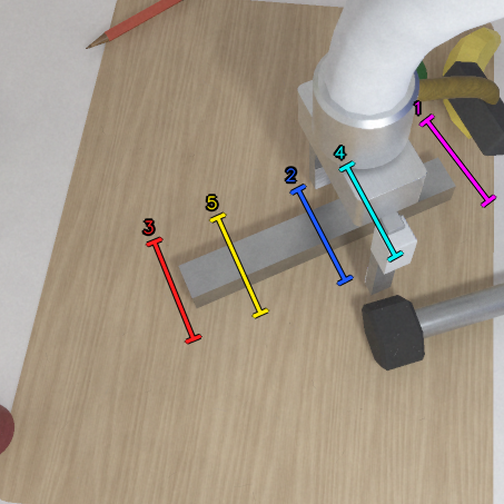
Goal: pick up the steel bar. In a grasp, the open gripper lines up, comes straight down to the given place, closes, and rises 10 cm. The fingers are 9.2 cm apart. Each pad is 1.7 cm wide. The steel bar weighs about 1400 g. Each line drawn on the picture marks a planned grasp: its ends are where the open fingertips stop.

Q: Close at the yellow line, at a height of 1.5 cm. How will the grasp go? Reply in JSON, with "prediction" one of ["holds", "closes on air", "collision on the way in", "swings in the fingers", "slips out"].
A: {"prediction": "swings in the fingers"}
